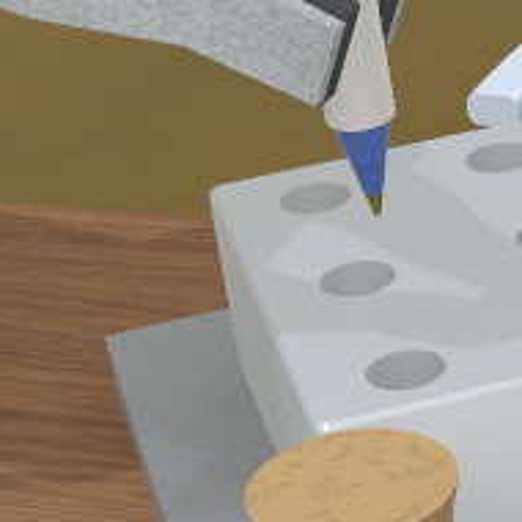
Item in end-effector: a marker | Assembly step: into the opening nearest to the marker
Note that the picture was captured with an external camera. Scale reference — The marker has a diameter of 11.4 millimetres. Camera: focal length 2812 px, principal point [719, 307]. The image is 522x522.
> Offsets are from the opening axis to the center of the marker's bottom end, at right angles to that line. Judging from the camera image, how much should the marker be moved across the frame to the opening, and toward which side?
0.7 mm toward the right
